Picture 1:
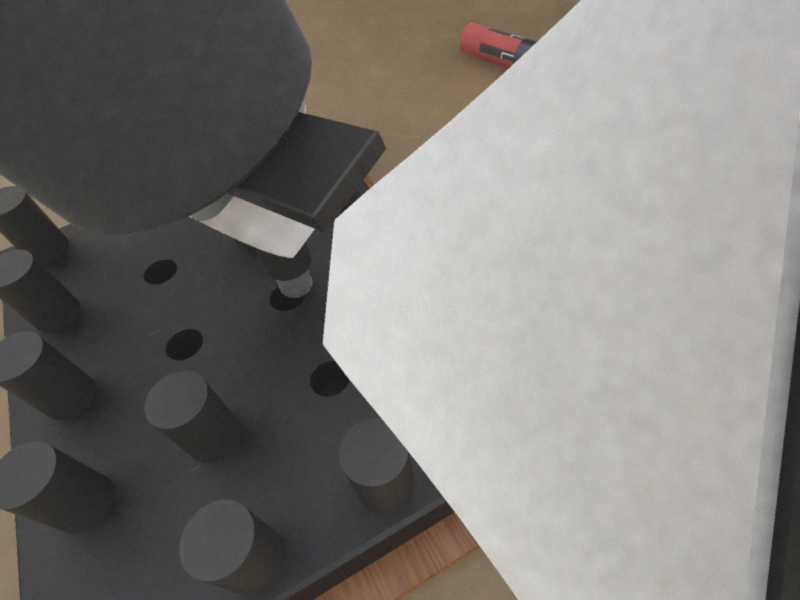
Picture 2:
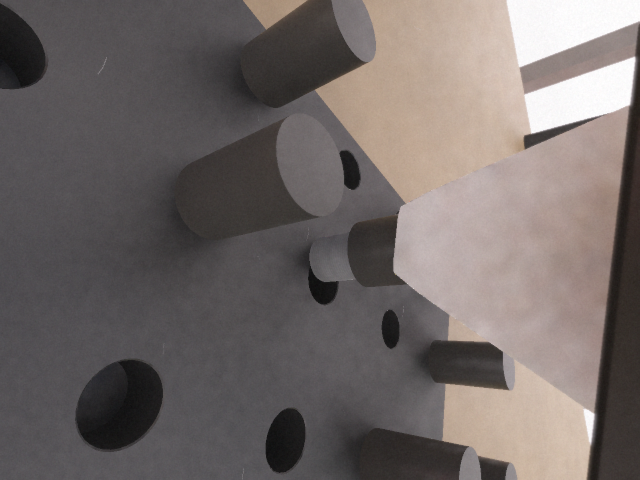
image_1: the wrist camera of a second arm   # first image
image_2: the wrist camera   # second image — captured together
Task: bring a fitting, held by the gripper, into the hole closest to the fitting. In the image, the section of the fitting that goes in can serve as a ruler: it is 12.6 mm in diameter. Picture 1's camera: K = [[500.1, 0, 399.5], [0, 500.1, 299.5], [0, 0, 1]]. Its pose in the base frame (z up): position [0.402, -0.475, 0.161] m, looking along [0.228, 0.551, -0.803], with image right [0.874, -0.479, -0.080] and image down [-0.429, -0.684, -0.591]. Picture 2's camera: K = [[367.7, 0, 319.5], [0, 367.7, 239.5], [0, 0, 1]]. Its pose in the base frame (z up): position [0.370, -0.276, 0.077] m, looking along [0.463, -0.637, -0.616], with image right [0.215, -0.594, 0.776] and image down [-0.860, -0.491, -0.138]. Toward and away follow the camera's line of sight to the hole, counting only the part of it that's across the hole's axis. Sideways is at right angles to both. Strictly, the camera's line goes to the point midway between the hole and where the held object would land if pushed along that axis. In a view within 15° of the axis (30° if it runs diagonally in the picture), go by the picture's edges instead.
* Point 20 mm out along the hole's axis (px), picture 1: (272, 262)
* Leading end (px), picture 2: (322, 259)
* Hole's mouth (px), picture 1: (287, 296)
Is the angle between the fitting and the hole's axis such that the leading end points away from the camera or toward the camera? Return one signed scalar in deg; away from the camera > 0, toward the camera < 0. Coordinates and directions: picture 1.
1
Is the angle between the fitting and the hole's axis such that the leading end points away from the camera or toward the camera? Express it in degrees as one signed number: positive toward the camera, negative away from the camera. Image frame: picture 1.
-1
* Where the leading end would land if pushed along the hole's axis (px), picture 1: (296, 285)
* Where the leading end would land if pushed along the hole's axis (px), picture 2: (322, 259)
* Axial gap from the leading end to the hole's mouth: 0.03 cm
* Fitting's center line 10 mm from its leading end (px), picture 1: (290, 268)
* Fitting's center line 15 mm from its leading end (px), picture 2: (369, 253)
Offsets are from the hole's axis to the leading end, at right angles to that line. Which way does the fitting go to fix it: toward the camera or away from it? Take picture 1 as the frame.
Toward the camera, 3.2 mm.
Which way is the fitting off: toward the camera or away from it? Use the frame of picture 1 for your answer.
Away from the camera, 3.2 mm.
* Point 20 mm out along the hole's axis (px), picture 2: (387, 274)
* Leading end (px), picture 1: (296, 285)
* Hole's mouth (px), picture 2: (324, 280)
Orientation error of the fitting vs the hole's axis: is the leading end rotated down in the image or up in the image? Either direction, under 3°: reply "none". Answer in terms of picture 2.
none
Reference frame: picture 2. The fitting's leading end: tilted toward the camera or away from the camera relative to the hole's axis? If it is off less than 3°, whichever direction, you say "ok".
ok
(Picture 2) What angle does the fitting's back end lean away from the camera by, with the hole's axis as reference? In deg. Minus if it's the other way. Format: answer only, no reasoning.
2
